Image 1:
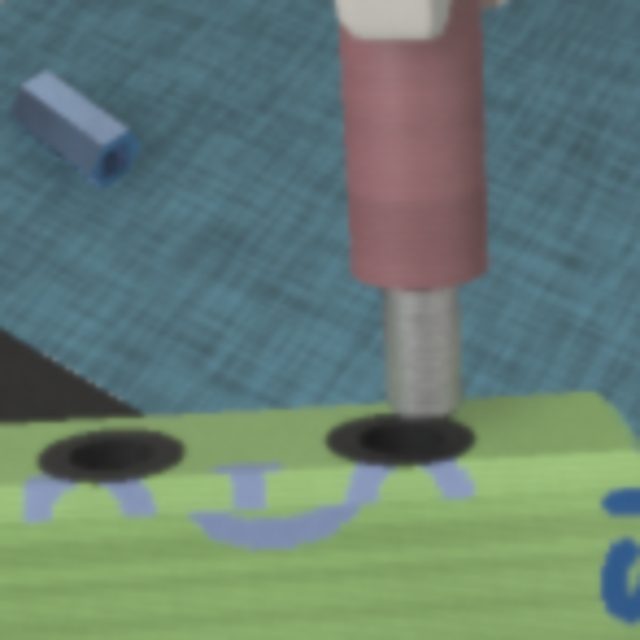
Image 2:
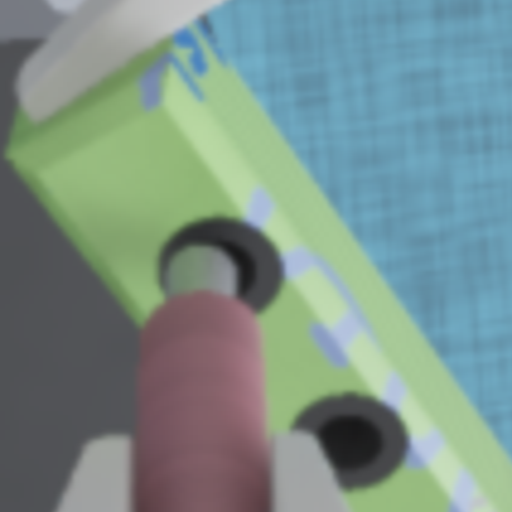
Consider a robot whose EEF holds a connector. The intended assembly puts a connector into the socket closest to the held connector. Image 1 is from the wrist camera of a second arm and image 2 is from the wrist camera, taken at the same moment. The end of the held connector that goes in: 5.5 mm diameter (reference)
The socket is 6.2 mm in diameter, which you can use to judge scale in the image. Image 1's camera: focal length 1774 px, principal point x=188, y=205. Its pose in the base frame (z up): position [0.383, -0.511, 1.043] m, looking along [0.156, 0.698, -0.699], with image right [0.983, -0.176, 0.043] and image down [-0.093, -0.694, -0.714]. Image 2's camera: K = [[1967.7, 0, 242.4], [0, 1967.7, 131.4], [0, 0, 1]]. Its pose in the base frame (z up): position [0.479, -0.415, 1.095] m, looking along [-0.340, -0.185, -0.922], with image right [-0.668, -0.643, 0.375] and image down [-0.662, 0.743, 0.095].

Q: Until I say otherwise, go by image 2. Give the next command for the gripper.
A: Swing the connector's rear end 2.4° left, pivoting on its leading end. Shift the connector 1.6 mm right and 1.2 mm to the far side. Then slide it straight in.
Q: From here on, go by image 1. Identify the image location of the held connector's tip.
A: x=425, y=412
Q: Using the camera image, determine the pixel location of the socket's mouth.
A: x=400, y=439
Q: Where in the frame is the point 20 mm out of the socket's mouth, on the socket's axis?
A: x=391, y=169
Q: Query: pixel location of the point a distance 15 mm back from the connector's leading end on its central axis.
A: x=417, y=213
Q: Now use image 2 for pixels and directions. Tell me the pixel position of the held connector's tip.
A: x=200, y=268
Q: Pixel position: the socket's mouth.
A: x=220, y=271
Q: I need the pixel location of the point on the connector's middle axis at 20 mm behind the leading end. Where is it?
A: x=202, y=410
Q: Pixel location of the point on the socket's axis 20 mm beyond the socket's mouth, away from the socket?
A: x=212, y=413
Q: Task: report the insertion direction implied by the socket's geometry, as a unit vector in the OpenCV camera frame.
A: [0.02, -0.47, 0.88]
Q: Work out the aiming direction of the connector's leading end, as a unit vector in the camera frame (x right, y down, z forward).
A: [-0.02, -0.47, 0.88]
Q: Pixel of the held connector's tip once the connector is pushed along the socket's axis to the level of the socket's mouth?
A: x=201, y=257
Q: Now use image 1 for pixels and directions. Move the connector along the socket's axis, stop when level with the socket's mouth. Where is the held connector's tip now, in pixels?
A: x=426, y=434
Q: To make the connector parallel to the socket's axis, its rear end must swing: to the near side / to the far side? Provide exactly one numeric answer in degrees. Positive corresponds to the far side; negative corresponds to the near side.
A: 2.4
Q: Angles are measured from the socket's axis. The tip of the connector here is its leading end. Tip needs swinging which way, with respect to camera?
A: Toward the camera.
